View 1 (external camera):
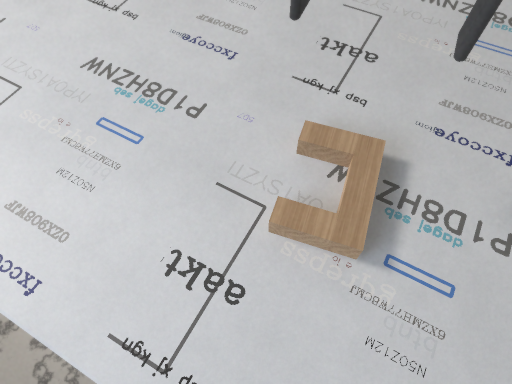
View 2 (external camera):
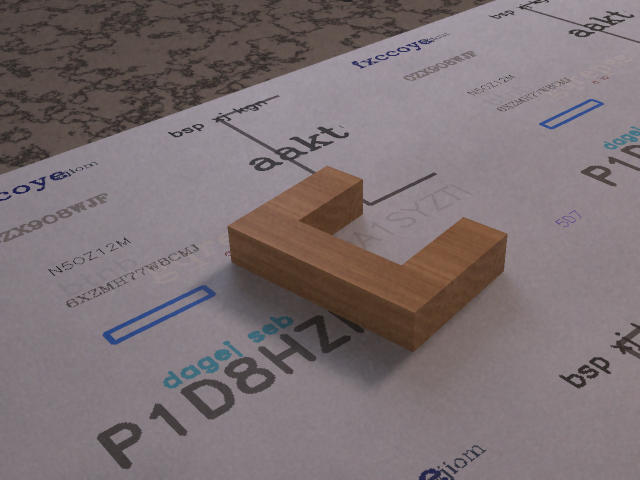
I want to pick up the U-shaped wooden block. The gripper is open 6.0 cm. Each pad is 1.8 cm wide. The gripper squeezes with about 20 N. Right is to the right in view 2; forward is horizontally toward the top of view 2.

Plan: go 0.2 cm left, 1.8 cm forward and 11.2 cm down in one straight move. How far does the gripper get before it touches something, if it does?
About 9.3 cm
